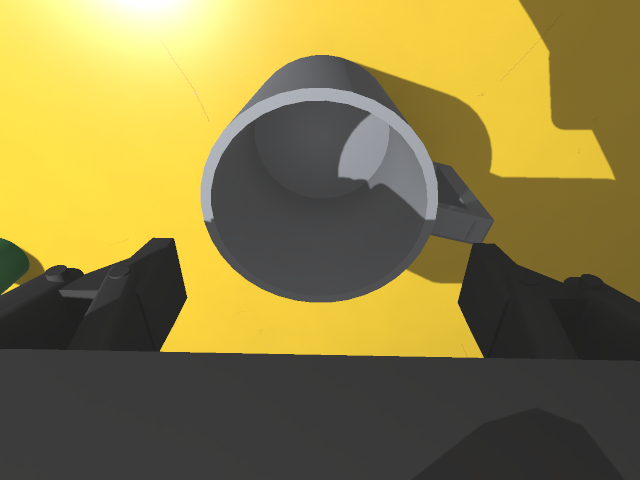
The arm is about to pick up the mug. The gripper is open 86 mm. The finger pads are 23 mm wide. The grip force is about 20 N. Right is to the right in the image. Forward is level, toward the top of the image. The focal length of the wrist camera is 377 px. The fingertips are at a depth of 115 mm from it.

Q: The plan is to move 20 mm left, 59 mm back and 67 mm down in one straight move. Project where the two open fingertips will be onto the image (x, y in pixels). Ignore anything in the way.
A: (207, 285) and (367, 288)

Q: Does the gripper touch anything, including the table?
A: No

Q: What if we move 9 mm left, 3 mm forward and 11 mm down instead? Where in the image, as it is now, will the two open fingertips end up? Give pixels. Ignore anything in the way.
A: (163, 243) and (428, 248)

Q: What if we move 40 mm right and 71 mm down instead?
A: (317, 180) and (503, 183)
